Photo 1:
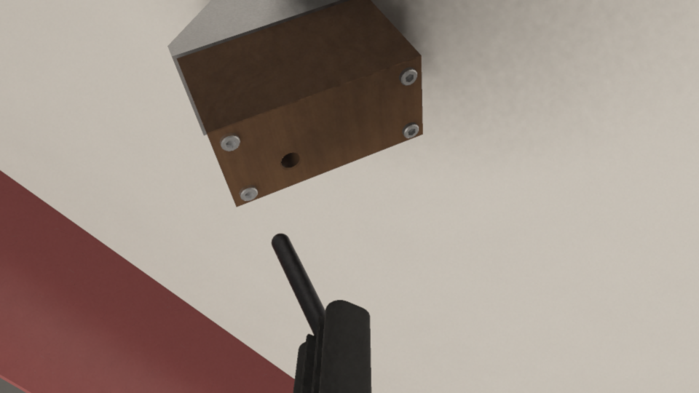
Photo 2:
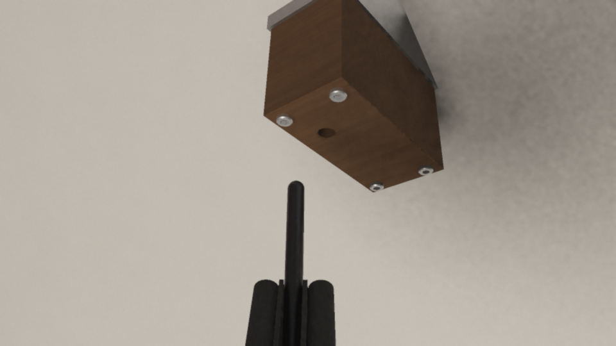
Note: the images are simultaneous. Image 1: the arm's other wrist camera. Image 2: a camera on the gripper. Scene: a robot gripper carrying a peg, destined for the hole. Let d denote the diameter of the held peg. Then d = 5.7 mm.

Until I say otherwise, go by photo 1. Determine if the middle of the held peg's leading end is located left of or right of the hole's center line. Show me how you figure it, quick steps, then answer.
Tip at [277, 236], hole at [291, 161]
Gap along the axis ≈ 26.6 mm
Pushed straight in, it lands at [252, 179]
Its miss has a component of 42.9 px left
Scale that way ≈ 3.01 px/mm
Offset = 42.9 / 3.01 = 14.3 mm
Answer: Left
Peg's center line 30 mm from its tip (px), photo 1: [314, 312]
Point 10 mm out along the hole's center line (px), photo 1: [301, 180]
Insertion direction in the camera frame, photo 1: [-0.40, -0.67, 0.63]
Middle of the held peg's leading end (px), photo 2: [296, 181]
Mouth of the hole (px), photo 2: [326, 133]
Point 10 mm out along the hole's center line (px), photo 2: [326, 156]
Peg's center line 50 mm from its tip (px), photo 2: [292, 334]
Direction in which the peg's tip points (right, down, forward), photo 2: [0.01, -0.87, 0.49]
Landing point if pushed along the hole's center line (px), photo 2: [299, 117]
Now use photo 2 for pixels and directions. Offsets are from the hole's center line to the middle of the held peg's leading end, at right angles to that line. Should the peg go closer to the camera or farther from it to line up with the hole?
Farther
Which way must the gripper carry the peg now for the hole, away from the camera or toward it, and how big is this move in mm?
Away from the camera, 10.0 mm.
